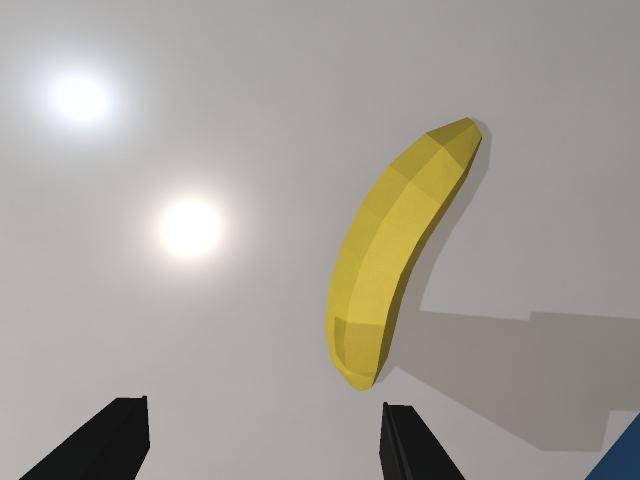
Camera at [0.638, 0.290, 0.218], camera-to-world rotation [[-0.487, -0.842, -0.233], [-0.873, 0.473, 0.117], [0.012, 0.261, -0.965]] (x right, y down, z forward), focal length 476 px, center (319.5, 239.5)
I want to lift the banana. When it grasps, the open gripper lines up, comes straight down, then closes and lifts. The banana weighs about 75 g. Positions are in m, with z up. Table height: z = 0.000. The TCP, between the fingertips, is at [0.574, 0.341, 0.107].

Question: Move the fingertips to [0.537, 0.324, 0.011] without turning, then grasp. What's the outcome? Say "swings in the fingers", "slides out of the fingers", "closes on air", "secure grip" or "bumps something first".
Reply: secure grip
